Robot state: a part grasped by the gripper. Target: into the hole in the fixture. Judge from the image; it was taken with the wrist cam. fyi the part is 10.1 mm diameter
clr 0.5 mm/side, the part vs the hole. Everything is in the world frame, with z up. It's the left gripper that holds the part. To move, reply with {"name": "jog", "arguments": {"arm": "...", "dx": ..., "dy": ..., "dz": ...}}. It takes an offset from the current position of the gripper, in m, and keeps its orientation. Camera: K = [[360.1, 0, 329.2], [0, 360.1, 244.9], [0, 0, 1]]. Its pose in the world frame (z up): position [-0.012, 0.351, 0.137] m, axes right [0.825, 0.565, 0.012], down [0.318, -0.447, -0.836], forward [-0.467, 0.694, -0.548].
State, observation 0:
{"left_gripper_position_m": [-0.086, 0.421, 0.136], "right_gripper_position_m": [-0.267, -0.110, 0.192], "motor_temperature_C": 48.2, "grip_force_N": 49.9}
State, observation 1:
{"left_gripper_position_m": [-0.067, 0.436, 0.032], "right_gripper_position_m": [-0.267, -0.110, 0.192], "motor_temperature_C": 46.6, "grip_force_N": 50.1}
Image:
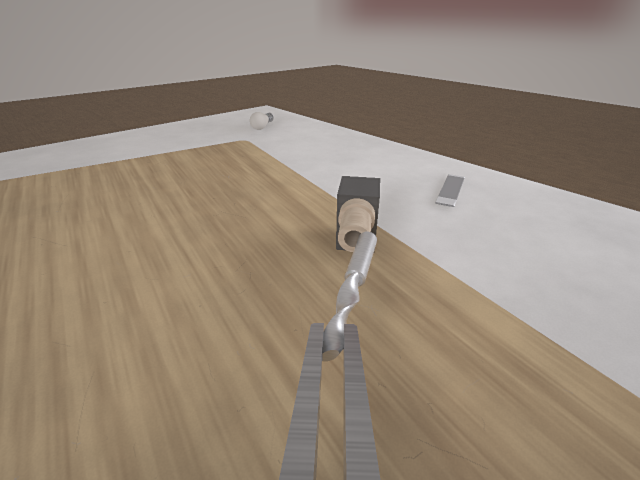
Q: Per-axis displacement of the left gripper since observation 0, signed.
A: [0.019, 0.015, -0.104]
